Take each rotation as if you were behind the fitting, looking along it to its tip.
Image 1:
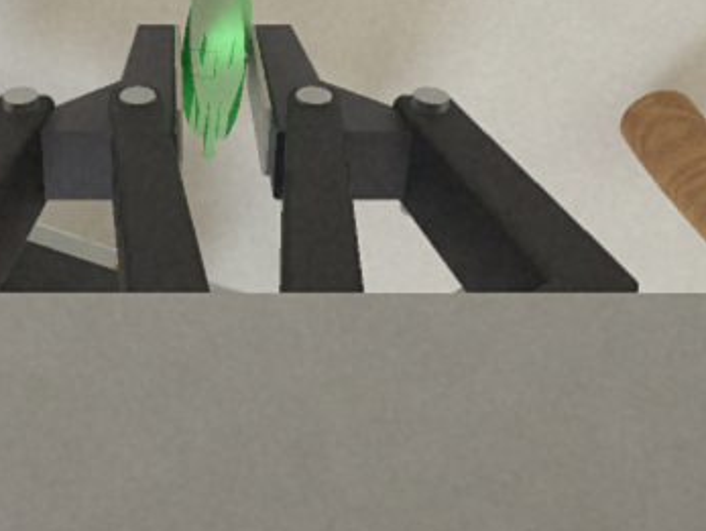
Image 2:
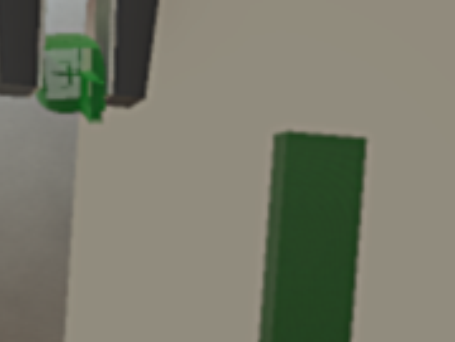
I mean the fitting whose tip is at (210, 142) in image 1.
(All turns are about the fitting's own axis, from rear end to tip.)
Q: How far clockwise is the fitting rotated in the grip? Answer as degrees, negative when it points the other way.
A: 10
